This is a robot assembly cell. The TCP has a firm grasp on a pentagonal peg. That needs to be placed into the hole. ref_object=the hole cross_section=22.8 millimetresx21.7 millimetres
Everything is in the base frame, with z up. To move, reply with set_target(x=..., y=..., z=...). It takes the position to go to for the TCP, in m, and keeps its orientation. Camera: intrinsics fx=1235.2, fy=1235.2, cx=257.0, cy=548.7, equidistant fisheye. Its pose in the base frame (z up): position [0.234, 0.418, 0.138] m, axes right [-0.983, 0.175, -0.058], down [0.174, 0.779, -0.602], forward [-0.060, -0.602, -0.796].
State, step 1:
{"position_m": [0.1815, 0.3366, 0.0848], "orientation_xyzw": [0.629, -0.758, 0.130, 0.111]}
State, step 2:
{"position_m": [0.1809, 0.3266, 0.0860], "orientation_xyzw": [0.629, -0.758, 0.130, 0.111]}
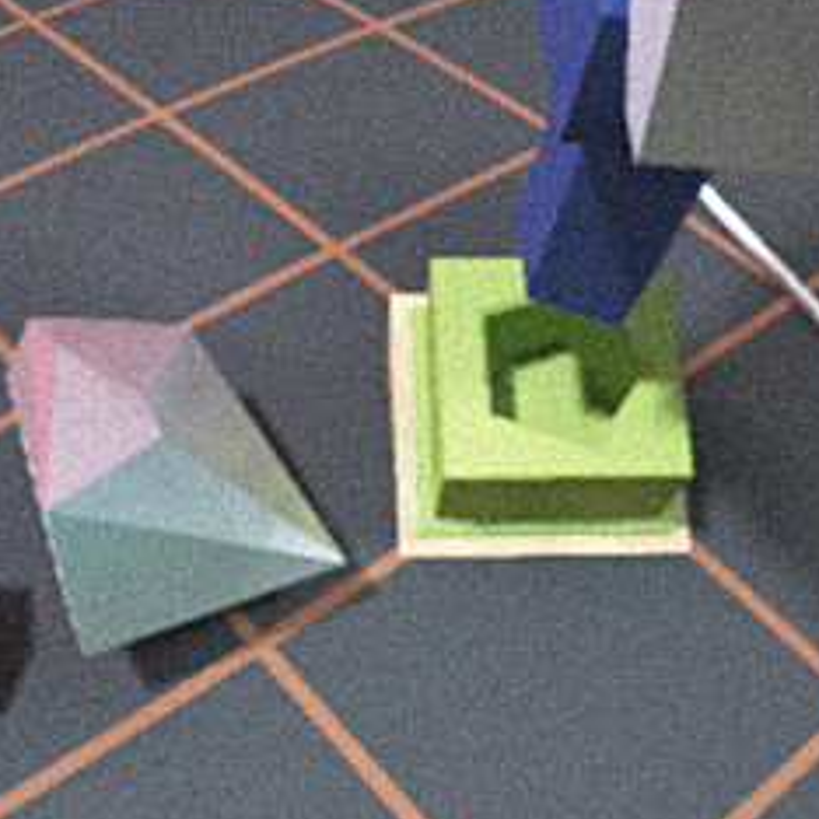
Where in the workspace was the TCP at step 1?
[0.1815, 0.3366, 0.0848]

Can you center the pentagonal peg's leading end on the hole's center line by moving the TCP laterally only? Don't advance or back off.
set_target(x=0.1837, y=0.3333, z=0.0832)

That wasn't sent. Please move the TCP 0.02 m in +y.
set_target(x=0.1809, y=0.3466, z=0.0860)
